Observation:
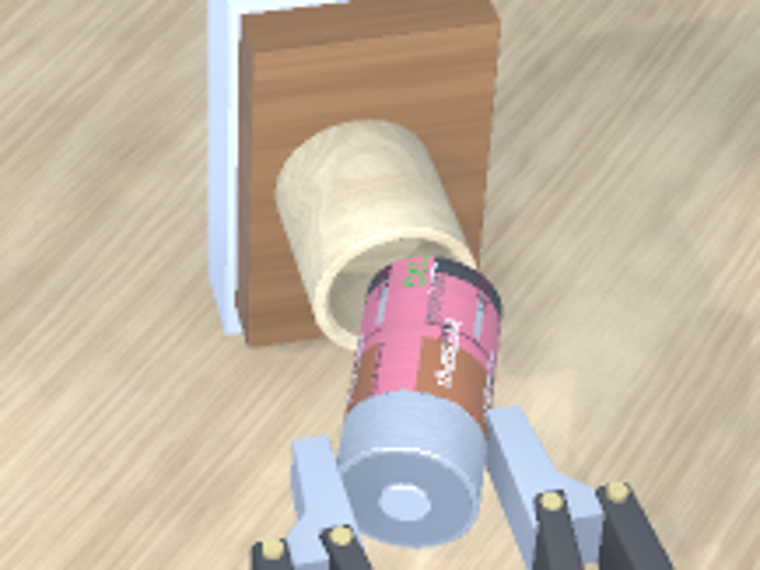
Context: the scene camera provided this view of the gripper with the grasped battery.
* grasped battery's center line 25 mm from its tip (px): (422, 380)
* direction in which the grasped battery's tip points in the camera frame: [0.17, -0.59, 0.79]
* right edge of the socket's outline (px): (459, 268)
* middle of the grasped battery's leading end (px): (434, 304)
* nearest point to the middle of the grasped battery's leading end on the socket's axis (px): (407, 322)
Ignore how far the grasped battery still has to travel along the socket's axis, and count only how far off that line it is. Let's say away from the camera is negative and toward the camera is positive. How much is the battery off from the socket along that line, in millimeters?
+2.5 mm
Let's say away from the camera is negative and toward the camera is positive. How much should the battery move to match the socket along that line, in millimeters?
-2.5 mm
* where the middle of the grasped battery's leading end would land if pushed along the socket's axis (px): (422, 275)
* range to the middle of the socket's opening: 61.1 cm
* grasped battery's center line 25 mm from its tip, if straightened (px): (463, 378)
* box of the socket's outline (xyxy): [330, 242, 461, 343]
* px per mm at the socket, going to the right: 4.1
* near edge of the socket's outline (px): (378, 248)
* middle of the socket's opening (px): (396, 293)
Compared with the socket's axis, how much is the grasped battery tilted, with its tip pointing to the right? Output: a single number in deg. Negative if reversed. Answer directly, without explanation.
+21.2
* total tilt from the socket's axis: 22.0 deg
